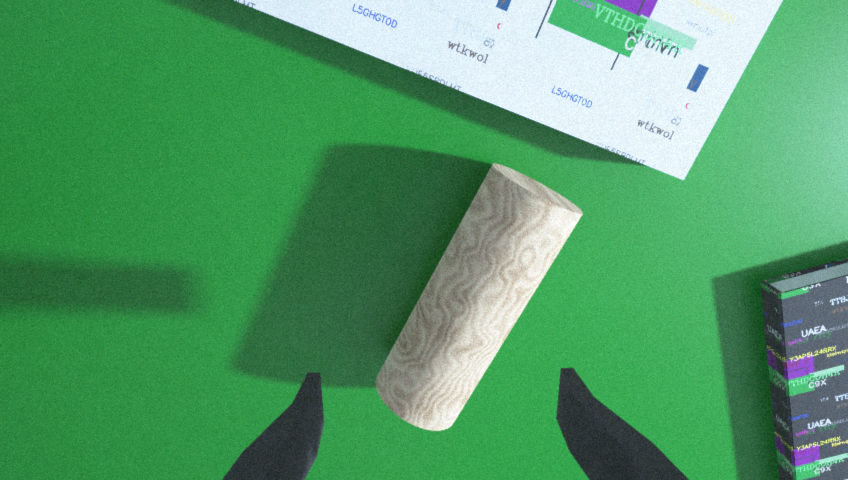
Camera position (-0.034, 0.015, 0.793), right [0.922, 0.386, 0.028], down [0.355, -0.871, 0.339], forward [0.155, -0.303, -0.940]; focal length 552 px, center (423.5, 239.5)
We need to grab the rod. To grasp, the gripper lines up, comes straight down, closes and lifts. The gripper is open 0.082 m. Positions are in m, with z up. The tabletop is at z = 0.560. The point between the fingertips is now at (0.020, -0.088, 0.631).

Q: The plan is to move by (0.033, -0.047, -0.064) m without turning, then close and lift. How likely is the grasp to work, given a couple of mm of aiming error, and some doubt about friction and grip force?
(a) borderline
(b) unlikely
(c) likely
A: b

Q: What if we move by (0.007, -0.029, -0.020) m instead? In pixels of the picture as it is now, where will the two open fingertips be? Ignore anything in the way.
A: (322, 429) and (527, 425)

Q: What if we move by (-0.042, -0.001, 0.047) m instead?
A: (137, 461) and (459, 454)

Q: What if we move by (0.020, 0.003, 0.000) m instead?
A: (379, 409) and (611, 404)
